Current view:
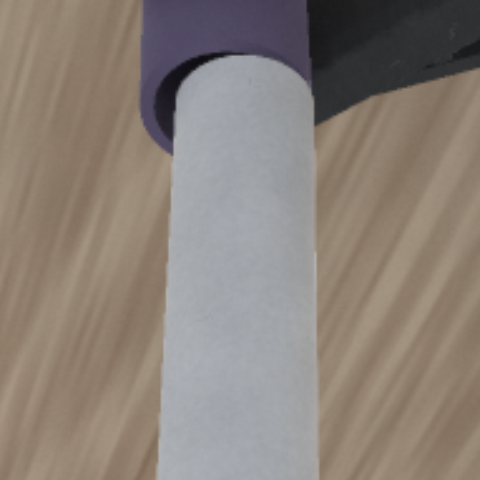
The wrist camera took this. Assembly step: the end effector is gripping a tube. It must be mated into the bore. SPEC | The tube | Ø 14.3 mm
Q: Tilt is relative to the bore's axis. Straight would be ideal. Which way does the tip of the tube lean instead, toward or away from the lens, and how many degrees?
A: Toward the lens, 2°
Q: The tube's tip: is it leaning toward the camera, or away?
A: toward
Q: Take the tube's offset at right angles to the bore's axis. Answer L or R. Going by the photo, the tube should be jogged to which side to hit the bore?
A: L
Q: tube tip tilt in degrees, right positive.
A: 2
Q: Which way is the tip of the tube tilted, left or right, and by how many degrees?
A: Right, 2 degrees
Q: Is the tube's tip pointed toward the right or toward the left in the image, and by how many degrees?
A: Toward the right, 2°
